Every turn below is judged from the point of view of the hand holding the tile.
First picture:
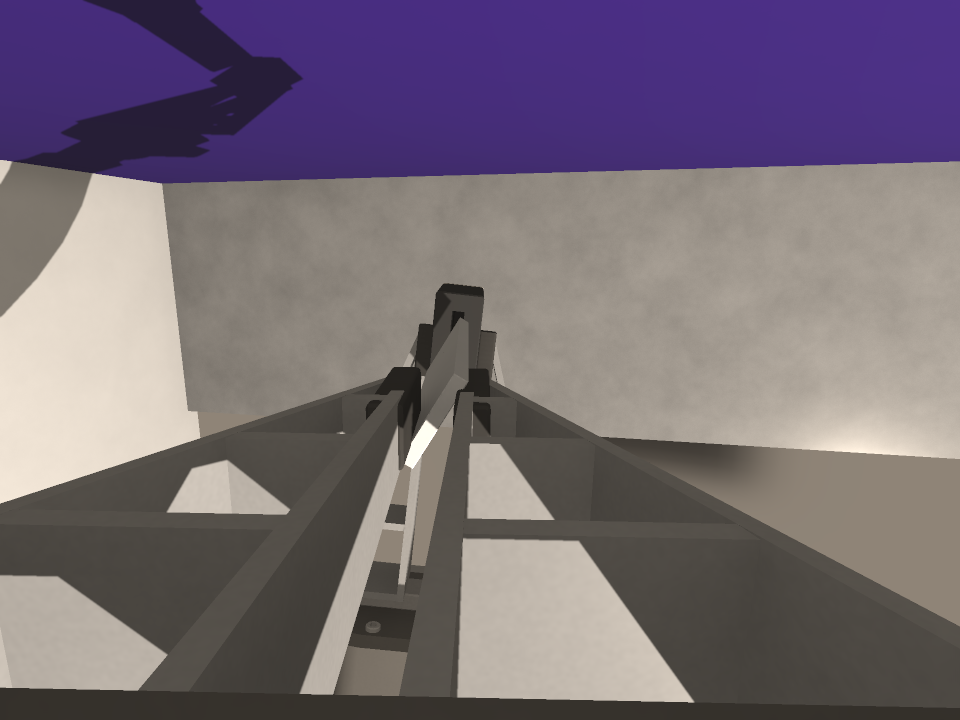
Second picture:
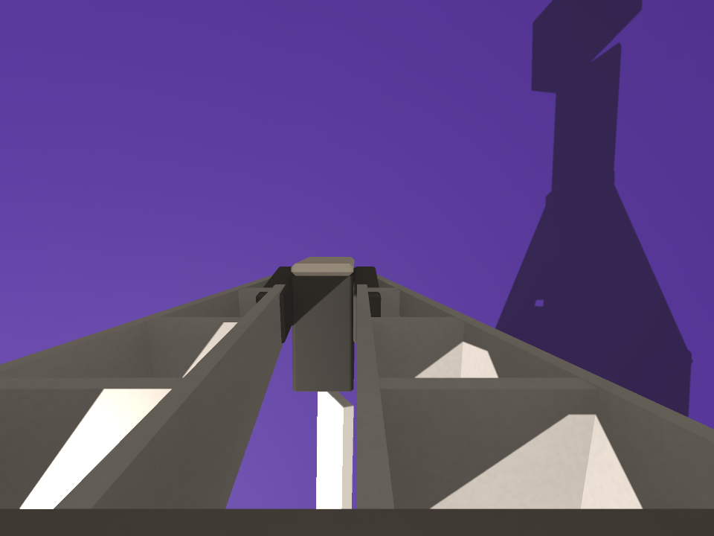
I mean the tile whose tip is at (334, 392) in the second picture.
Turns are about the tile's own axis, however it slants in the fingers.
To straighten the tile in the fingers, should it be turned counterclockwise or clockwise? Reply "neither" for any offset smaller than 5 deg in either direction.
counterclockwise
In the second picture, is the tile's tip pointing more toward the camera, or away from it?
toward
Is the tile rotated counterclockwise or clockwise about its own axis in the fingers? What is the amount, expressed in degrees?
clockwise, 31 deg
